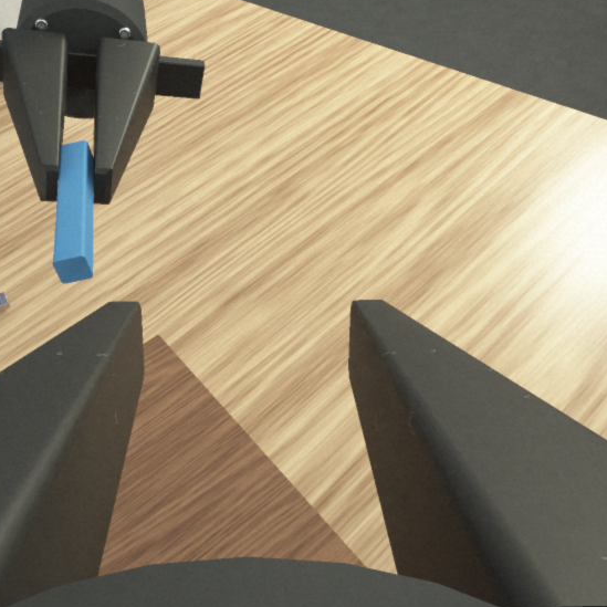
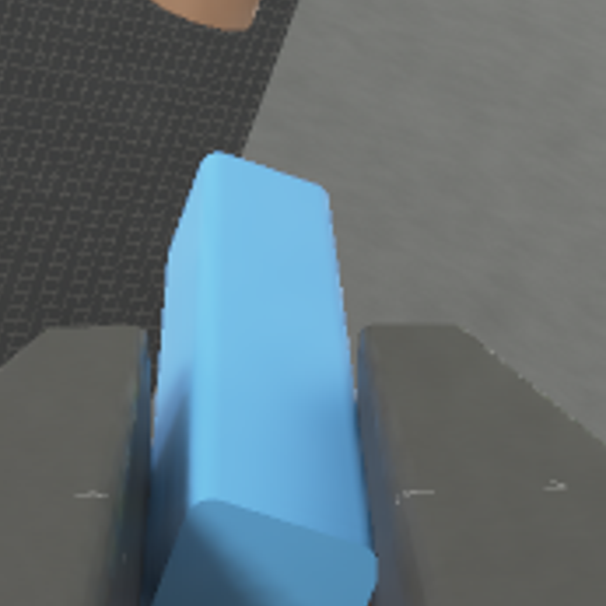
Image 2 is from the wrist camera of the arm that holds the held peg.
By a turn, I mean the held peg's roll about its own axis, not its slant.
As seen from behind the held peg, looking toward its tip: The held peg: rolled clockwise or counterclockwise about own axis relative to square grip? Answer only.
clockwise

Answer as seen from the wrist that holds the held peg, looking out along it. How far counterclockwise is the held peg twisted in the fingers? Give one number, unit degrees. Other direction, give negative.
-19.7

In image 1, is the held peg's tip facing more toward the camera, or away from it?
toward

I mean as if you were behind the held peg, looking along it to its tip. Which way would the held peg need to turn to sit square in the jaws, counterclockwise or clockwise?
counterclockwise
